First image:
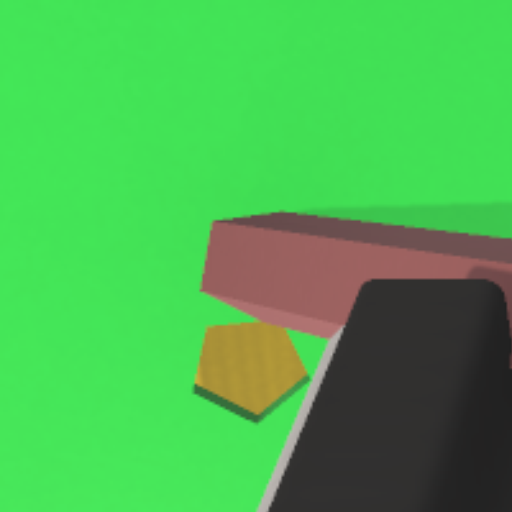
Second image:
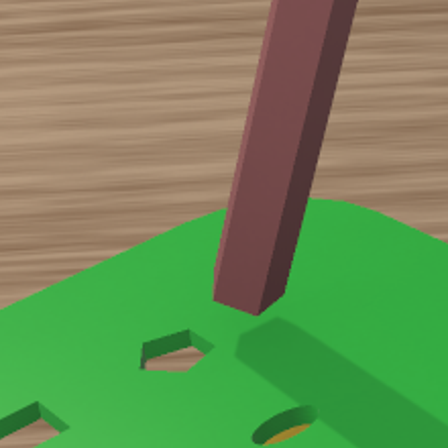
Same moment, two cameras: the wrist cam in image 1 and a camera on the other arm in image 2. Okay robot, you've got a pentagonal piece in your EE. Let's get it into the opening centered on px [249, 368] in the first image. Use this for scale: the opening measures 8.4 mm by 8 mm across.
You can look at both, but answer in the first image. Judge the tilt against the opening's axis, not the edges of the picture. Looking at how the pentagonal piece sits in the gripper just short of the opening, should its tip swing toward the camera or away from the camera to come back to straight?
Its tip should swing 12.8° toward the camera.
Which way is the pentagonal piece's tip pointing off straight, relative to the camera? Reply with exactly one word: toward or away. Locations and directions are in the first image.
away
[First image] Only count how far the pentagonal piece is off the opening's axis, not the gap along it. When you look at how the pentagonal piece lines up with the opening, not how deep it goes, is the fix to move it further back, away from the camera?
Yes
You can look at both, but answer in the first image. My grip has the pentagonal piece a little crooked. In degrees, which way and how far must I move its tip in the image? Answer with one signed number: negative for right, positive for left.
-18.2°
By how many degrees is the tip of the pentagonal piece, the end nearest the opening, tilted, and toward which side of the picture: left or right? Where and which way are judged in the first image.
18.2° to the left
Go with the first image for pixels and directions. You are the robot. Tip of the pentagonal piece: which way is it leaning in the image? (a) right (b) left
b
